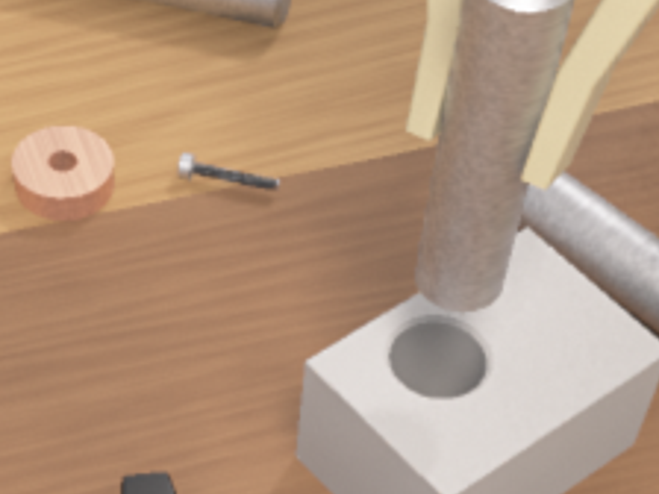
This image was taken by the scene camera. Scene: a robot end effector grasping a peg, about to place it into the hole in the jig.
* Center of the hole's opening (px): [438, 356]
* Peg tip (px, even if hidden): [458, 284]
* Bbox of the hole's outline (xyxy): [389, 318, 487, 395]
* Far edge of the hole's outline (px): [446, 320]
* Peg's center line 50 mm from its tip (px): [494, 112]
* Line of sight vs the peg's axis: 43.3°
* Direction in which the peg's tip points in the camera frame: [-0.04, 0.52, 0.85]
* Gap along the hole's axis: 26 mm
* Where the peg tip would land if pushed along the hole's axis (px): [441, 359]

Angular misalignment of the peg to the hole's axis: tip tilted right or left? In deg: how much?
Right, 0.1°
